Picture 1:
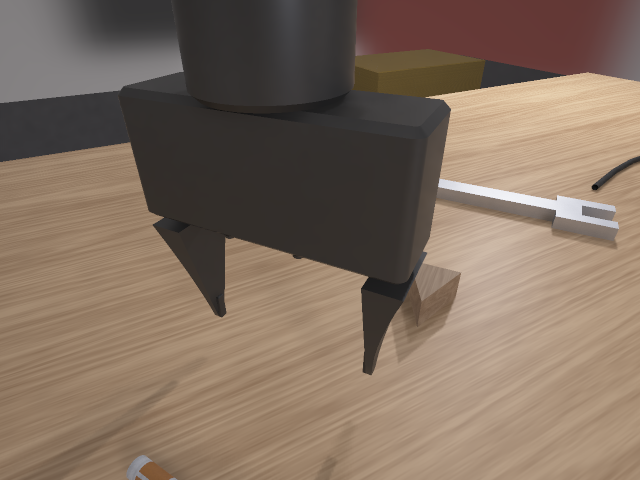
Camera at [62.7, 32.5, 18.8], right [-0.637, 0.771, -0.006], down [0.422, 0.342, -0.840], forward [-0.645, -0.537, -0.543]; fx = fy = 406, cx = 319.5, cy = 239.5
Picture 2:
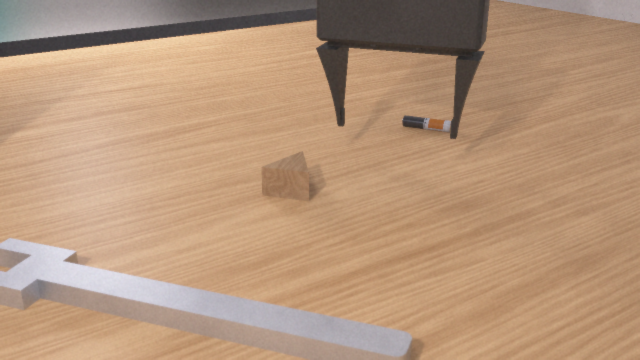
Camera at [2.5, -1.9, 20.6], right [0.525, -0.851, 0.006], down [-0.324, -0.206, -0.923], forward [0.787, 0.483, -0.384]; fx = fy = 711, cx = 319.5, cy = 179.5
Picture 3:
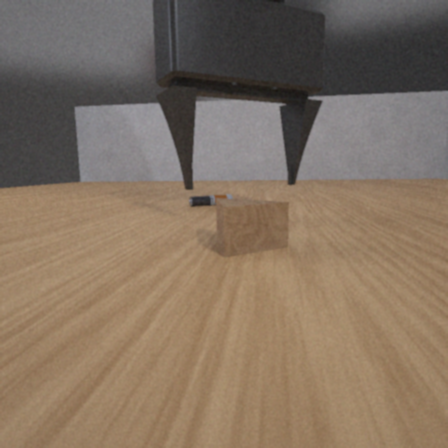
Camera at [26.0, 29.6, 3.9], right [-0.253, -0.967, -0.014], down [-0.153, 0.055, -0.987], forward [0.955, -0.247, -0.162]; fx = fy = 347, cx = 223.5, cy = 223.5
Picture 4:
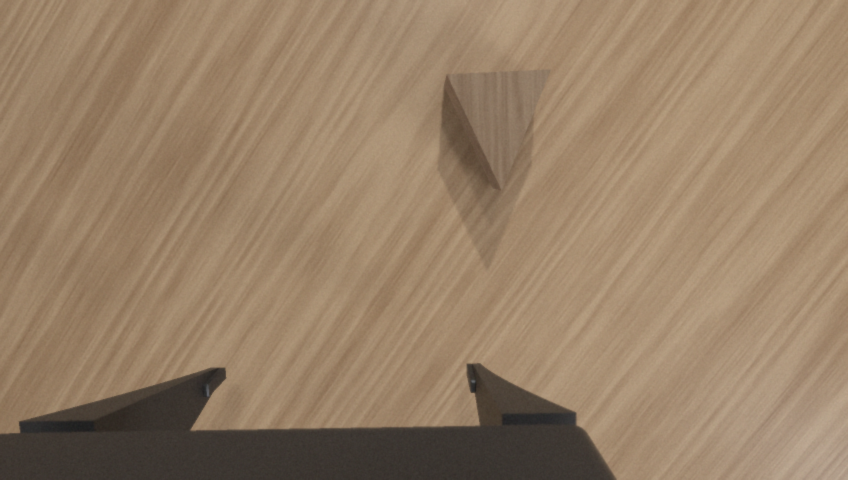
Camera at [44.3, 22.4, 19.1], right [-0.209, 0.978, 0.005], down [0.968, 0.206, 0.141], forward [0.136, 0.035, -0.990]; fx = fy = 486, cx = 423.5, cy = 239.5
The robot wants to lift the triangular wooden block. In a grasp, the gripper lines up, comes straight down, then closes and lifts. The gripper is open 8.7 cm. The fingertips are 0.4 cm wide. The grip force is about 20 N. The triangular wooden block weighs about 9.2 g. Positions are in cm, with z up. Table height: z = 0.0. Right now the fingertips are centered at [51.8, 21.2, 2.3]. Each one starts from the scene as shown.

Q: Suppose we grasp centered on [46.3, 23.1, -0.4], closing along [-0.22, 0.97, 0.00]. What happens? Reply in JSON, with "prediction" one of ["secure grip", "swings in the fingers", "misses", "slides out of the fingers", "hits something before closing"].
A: {"prediction": "hits something before closing"}

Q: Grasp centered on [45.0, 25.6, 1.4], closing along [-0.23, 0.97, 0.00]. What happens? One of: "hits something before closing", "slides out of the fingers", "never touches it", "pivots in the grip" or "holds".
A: never touches it

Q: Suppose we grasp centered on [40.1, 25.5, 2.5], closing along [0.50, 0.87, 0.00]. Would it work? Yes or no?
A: No

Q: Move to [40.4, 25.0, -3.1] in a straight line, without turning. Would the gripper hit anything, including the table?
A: Yes

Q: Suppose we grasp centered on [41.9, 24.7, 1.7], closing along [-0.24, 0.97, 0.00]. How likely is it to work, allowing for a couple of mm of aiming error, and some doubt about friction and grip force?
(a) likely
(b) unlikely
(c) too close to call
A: a
